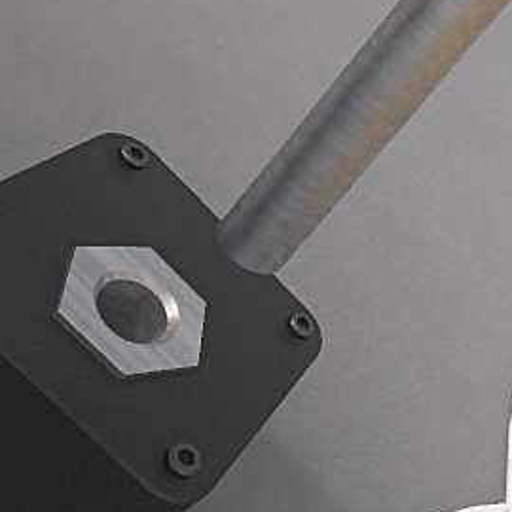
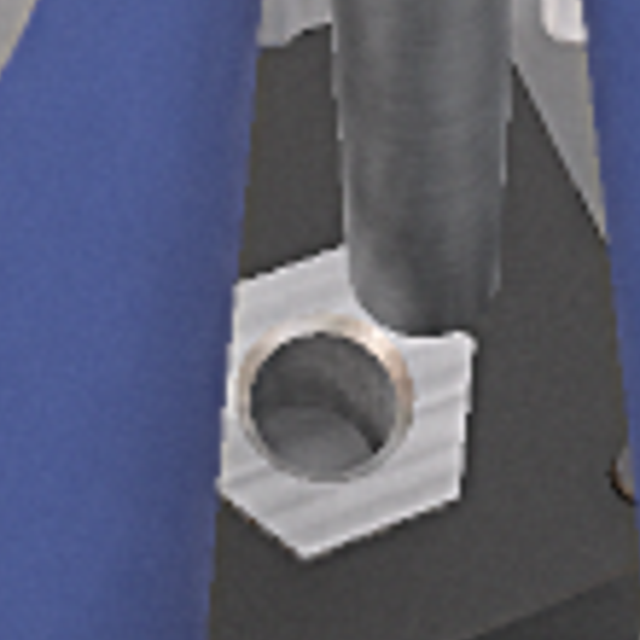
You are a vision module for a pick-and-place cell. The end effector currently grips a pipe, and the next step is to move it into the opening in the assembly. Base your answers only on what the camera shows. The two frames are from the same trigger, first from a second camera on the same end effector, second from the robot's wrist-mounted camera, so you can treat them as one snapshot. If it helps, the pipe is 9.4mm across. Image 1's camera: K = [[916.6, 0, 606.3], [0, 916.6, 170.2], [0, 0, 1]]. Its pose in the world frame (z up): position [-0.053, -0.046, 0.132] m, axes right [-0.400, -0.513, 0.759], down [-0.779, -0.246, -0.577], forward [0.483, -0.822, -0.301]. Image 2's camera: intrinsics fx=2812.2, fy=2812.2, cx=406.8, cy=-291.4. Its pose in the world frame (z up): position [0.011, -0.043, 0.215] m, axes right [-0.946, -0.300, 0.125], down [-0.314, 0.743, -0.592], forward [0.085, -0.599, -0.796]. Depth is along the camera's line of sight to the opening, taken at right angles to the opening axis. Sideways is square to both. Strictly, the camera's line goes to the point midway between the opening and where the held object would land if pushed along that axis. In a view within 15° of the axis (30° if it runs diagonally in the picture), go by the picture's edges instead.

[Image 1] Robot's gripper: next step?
Swing the pipe's upper end 8° down in the image, pivoting on its tip. Shift the pipe 3.5 mm up in the image and 1.8 mm away from the camera. Then push it straight in.
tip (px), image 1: (251, 245)
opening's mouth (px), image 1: (138, 306)
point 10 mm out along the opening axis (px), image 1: (184, 266)
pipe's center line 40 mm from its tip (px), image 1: (445, 12)
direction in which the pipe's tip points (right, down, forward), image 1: [-0.67, 0.68, 0.31]
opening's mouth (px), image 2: (325, 396)
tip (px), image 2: (424, 265)
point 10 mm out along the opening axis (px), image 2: (340, 334)
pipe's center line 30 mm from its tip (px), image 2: (421, 36)
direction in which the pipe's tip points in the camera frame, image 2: [0.01, 0.56, 0.83]
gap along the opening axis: 20.9 mm
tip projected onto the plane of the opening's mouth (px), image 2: (383, 400)
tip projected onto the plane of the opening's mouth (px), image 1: (150, 332)
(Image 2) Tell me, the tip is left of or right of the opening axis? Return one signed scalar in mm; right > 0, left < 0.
3.9
